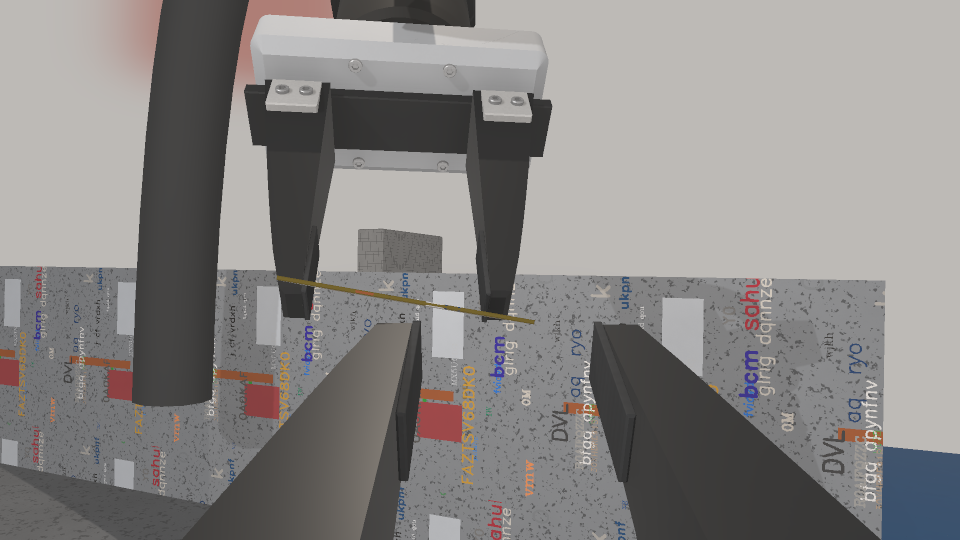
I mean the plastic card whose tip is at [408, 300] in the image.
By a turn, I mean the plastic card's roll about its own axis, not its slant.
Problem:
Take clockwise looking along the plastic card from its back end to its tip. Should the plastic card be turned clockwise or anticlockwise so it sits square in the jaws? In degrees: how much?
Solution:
Clockwise, 9 degrees
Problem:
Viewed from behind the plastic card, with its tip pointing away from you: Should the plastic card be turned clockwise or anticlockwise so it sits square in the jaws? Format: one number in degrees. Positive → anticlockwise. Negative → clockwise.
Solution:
-9
